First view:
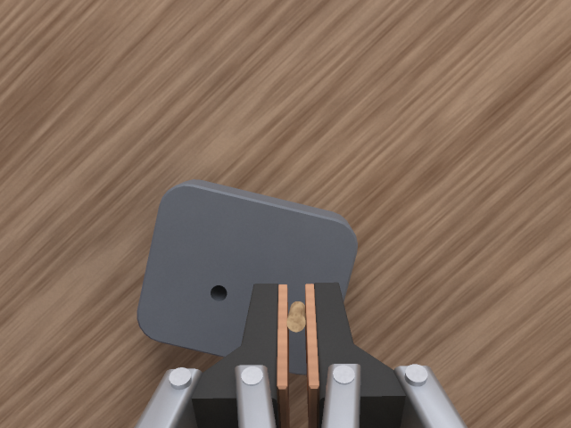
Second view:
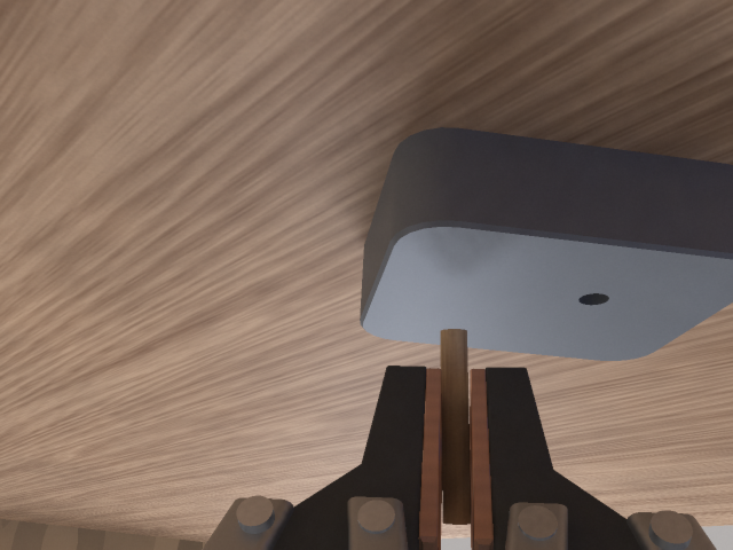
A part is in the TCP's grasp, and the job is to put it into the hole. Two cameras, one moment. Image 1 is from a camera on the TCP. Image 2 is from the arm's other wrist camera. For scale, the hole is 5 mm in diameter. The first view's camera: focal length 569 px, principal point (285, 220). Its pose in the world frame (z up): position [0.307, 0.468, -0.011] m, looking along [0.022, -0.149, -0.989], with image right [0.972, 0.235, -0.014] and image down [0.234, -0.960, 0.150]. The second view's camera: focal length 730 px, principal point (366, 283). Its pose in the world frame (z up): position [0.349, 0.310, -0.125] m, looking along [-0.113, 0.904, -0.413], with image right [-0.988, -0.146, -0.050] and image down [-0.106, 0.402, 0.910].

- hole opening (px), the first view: (218, 293)
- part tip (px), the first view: (297, 308)
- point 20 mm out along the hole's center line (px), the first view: (208, 314)
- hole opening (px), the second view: (593, 299)
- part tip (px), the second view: (453, 331)
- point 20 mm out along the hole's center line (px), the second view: (603, 415)
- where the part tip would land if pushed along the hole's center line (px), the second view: (453, 292)
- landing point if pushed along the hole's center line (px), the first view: (297, 301)
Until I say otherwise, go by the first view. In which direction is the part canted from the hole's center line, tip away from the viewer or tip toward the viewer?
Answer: away
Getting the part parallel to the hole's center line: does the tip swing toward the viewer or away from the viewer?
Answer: toward
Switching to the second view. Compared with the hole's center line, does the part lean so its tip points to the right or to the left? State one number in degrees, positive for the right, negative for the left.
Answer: 0
